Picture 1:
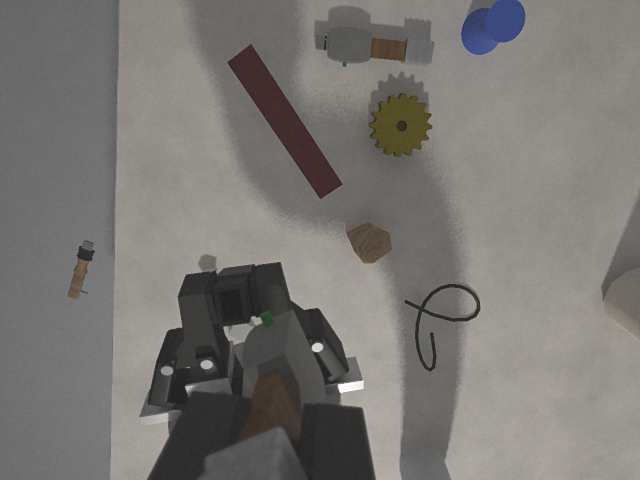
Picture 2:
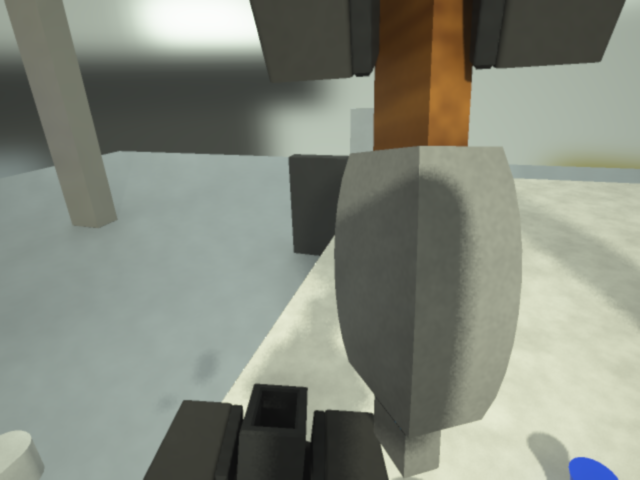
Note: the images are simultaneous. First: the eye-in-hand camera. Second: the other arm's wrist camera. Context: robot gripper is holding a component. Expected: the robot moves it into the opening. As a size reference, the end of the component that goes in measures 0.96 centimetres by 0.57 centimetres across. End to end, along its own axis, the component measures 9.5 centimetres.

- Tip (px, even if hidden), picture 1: (292, 330)
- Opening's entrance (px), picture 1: (231, 305)
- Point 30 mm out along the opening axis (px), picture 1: (216, 333)
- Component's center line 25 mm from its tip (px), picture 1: (287, 360)
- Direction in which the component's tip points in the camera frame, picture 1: [-0.01, -0.11, 0.99]
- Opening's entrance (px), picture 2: (277, 406)
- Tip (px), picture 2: (404, 451)
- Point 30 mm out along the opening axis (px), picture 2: (288, 246)
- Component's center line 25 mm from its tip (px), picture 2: (409, 295)
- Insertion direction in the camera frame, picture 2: [-0.08, 0.98, 0.17]
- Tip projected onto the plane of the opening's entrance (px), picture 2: (402, 461)
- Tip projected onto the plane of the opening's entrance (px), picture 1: (292, 329)
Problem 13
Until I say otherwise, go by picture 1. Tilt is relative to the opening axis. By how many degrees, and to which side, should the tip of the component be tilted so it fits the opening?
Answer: 5° to the left
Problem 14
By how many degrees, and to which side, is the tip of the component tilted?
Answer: 5° to the right
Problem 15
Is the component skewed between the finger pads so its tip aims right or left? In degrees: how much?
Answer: 0°
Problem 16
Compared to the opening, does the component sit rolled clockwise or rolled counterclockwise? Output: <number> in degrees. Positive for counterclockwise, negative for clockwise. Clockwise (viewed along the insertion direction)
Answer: 17
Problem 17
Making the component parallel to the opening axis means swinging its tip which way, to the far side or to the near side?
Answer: Far side
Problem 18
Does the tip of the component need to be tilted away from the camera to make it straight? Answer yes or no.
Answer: yes
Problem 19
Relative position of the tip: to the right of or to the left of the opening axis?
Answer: Right
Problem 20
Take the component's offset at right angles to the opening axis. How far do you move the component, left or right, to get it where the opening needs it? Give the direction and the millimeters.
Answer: 23.1 mm left
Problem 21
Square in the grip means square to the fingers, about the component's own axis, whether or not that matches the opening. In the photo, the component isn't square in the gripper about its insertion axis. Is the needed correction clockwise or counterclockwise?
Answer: Clockwise
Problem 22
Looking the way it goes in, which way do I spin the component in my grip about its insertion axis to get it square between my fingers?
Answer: Clockwise
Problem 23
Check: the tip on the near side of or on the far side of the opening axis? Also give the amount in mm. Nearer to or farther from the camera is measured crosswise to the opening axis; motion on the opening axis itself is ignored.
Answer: Far side, 5.0 mm
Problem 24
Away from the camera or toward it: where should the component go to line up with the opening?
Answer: Toward it
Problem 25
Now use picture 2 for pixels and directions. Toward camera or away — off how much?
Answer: 9.3 mm toward the camera.
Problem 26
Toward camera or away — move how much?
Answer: 9.3 mm away from the camera.
